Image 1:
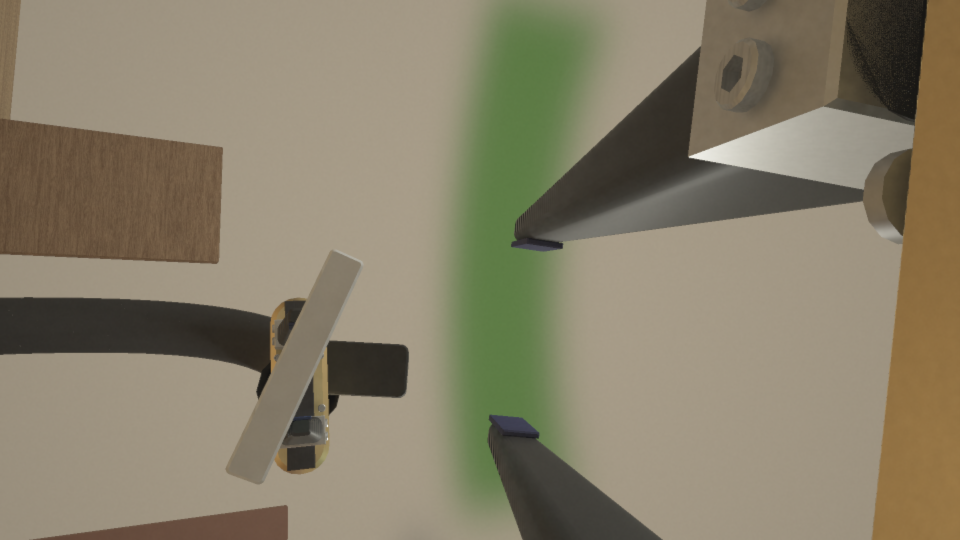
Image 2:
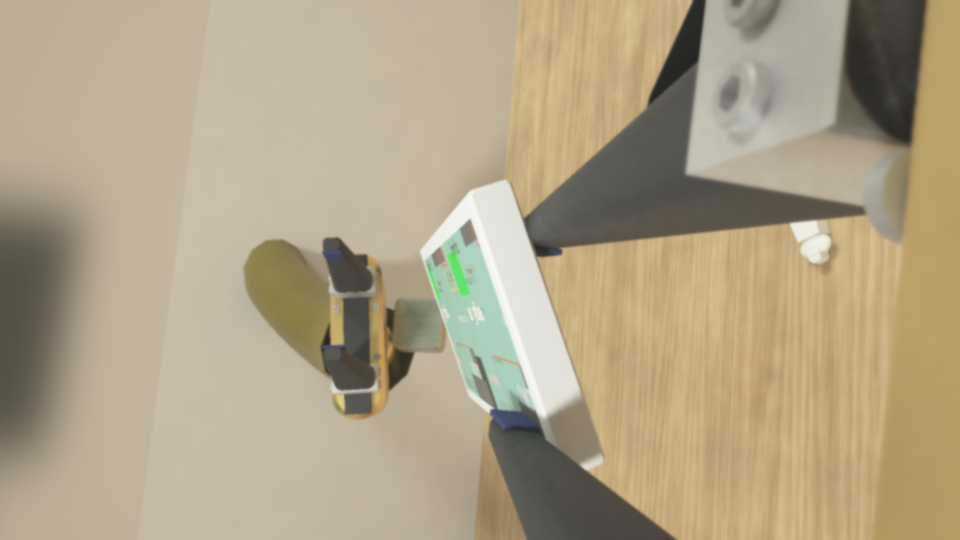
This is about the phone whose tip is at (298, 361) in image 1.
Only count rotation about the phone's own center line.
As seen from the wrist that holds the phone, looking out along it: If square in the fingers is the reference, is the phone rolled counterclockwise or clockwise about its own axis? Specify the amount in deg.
counterclockwise, 26 degrees
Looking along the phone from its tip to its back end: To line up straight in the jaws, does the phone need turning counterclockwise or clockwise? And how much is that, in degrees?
counterclockwise, 26 degrees
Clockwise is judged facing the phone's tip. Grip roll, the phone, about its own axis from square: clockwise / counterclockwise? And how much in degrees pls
clockwise, 26 degrees
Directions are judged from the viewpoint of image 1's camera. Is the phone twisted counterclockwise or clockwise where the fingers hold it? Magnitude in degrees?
clockwise, 26 degrees
